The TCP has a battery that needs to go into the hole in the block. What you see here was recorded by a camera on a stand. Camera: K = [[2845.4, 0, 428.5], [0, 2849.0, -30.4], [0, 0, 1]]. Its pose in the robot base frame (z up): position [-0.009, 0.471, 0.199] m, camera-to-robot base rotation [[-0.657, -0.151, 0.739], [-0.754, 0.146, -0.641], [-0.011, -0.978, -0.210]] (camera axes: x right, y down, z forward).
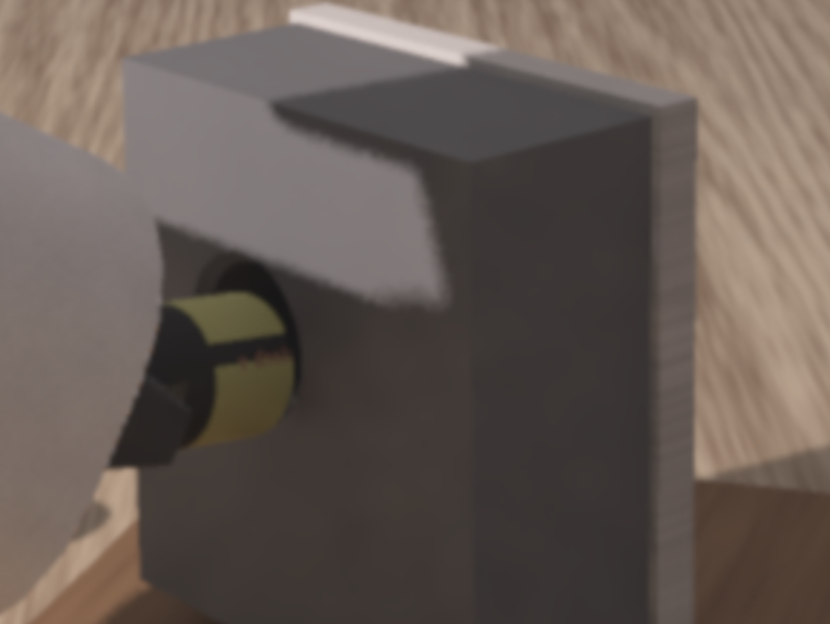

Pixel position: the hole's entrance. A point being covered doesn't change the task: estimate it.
[245, 338]
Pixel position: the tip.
[244, 364]
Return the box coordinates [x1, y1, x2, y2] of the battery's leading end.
[195, 293, 295, 436]
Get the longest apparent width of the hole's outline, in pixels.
153
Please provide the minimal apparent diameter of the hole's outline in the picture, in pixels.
86
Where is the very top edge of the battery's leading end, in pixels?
[230, 294]
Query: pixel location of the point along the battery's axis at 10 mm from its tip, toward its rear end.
[194, 372]
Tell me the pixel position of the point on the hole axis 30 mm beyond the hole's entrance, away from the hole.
[77, 387]
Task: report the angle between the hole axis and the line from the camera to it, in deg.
55
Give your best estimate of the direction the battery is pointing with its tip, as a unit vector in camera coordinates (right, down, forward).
[0.68, -0.01, 0.74]
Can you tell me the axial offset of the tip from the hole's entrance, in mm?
3.9
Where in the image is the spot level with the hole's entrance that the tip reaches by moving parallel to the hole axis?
[265, 358]
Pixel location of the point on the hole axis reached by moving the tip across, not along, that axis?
[224, 344]
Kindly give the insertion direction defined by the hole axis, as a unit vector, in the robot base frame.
[0.00, -1.00, 0.00]
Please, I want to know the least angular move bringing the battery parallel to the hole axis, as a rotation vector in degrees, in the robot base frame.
[-9, 0, -6]
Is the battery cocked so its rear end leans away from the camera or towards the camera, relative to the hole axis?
towards
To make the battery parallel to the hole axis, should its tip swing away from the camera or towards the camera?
towards
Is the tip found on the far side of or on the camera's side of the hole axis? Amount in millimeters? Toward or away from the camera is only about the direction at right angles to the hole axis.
3.6 mm to the camera's side
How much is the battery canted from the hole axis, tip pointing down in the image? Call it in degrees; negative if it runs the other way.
+6
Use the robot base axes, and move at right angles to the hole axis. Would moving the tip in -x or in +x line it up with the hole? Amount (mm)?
4.7 mm +x
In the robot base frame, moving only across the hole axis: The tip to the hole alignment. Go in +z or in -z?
+z
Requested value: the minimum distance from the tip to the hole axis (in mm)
5.0
